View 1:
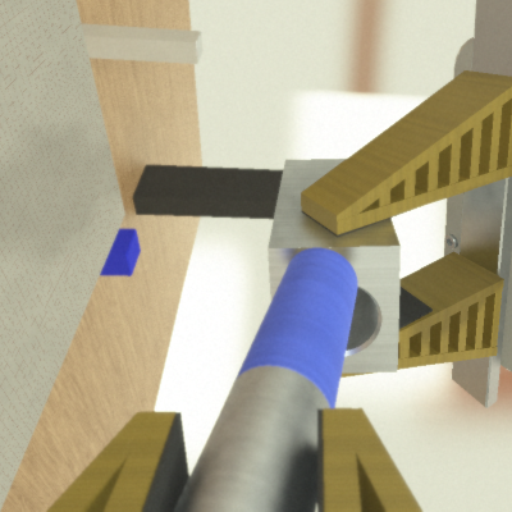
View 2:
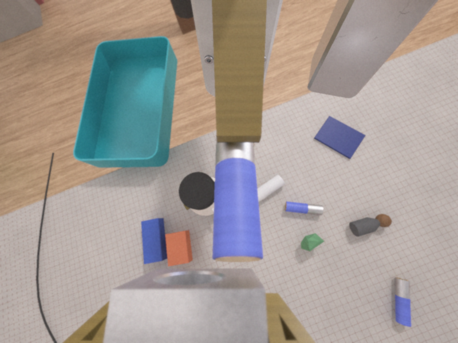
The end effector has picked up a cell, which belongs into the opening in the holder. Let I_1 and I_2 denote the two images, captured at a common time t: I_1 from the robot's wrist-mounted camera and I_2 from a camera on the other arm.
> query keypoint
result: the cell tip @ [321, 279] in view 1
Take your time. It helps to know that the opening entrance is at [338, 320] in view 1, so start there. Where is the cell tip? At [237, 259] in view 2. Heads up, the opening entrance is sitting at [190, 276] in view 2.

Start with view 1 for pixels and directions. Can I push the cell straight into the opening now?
No. Tilt the cell's rear end 12° right, pivoting on its leading end. Shift the cell 2.9 mm right and 12.6 mm to the far side. Then slide it straight in.
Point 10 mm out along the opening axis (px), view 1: [340, 356]
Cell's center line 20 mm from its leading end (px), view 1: [297, 355]
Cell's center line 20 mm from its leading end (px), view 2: [235, 194]
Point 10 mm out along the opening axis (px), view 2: [192, 236]
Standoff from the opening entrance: 3.7 mm
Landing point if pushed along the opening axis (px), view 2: [238, 274]
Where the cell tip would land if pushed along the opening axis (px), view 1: [321, 268]
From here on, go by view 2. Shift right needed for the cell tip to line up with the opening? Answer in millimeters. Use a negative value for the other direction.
-12.7
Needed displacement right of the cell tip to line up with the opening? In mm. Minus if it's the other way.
-12.7
